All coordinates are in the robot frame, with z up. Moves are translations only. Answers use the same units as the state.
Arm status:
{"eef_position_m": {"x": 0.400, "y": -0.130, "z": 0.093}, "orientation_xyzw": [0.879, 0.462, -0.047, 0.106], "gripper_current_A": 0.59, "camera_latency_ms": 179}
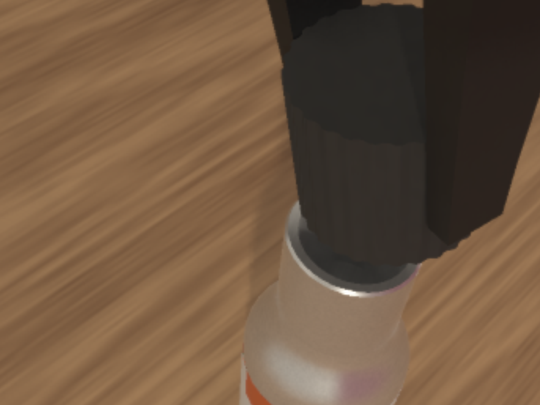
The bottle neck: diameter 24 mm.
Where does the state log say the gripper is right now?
{"x": 0.400, "y": -0.130, "z": 0.093}
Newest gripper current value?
0.59 A
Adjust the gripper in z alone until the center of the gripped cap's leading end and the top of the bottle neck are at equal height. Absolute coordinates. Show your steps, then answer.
Now at {"x": 0.400, "y": -0.130, "z": 0.093}
Move by {"x": 0.000, "y": 0.000, "z": -0.011}
x: 0.400 + 0.000 = 0.400
y: -0.130 + 0.000 = -0.130
z: 0.093 - 0.011 = 0.082
Final answer: {"x": 0.400, "y": -0.130, "z": 0.082}
